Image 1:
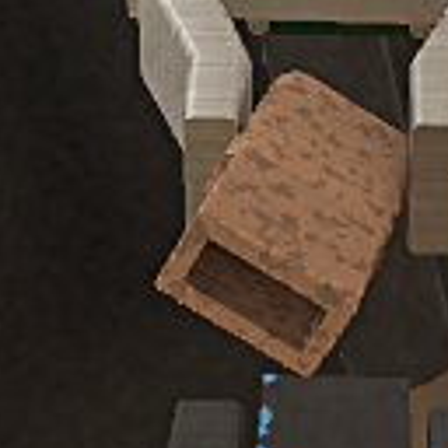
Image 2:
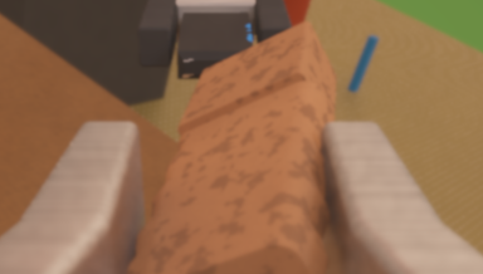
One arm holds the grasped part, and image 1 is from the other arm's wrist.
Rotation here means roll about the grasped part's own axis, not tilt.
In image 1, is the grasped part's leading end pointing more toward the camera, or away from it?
toward

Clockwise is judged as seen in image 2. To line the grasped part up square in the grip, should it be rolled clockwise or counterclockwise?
clockwise

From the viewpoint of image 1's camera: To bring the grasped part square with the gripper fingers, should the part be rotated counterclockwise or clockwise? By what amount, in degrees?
counterclockwise, 29°

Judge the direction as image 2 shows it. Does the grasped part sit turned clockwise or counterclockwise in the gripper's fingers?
counterclockwise

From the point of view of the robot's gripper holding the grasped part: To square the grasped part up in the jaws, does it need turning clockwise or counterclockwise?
clockwise
